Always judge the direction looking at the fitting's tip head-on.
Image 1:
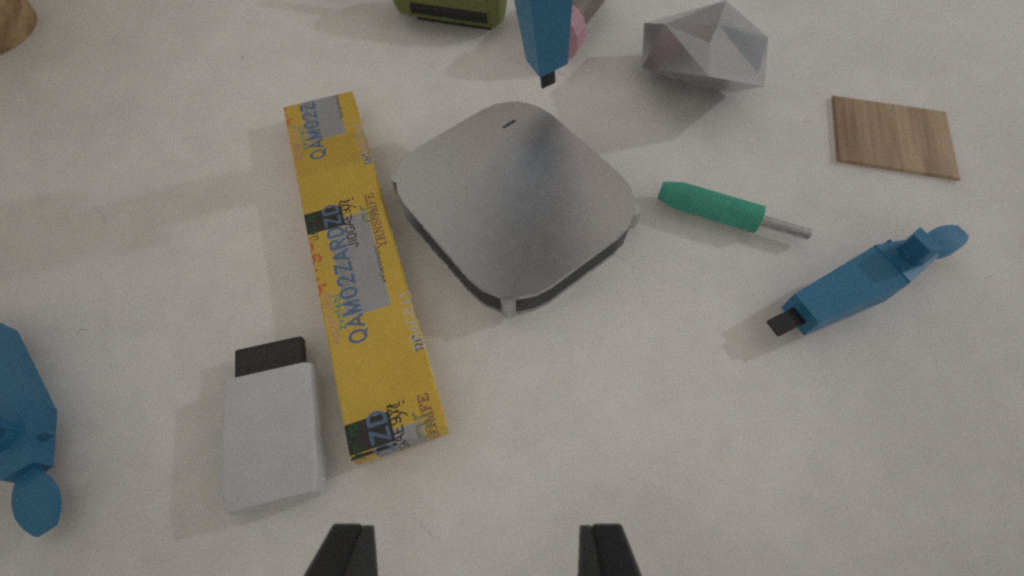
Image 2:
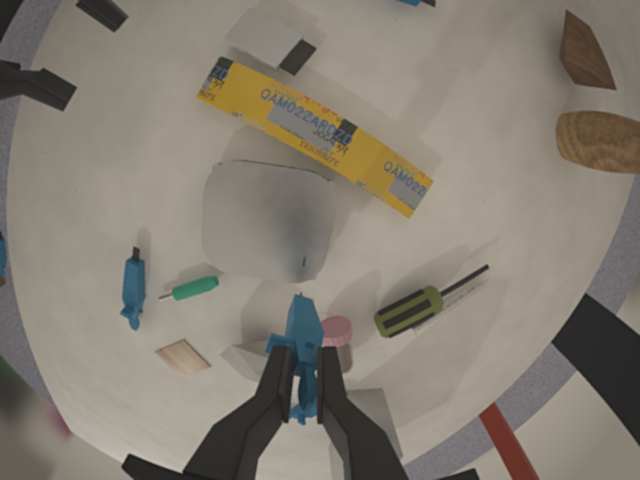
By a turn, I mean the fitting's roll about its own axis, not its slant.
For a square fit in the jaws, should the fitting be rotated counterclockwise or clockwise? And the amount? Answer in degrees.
Clockwise, 21 degrees
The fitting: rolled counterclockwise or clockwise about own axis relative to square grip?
Counterclockwise
